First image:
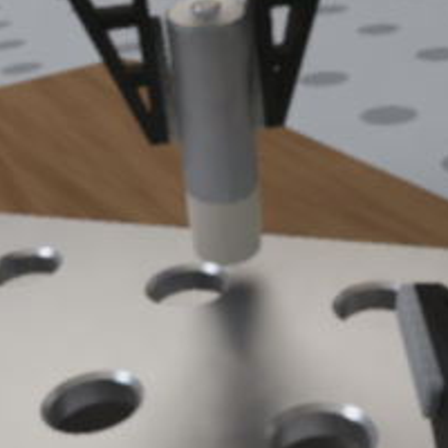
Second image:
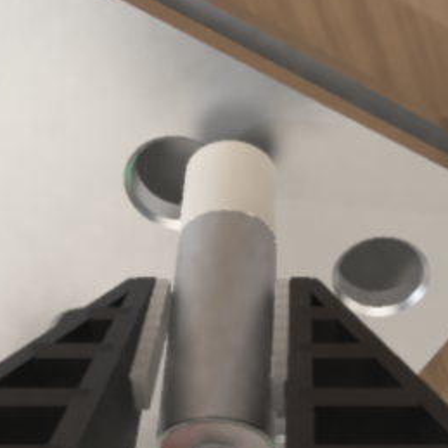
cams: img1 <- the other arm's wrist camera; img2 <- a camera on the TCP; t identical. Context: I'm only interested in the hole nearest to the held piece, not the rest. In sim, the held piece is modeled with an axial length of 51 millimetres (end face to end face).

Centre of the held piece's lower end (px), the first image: (227, 245)
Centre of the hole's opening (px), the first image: (187, 284)
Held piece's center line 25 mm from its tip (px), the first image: (217, 140)
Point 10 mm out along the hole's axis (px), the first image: (180, 240)
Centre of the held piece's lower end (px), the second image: (231, 175)
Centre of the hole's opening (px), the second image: (177, 184)
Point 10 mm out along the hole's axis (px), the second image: (170, 217)
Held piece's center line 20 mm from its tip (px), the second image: (226, 268)
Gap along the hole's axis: 5.0 mm
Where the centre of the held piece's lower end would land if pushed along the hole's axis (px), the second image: (233, 159)
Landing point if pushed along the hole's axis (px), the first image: (229, 266)
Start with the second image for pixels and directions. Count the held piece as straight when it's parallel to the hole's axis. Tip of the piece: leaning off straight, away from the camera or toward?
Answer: Toward
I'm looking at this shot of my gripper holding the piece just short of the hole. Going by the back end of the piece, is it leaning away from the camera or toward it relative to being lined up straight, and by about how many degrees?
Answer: Away from the camera, 10°
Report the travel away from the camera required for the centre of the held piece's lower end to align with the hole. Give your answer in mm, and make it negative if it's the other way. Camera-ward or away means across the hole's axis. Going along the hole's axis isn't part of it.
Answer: +6.5
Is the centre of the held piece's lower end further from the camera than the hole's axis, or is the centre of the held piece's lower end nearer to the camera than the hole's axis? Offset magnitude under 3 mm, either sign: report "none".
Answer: Nearer
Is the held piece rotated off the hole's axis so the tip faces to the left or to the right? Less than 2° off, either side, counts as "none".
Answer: Left
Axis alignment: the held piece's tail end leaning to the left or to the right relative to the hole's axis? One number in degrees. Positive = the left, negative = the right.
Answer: -3
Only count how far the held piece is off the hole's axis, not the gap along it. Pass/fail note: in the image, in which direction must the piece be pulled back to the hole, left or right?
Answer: Left
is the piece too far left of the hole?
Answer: no
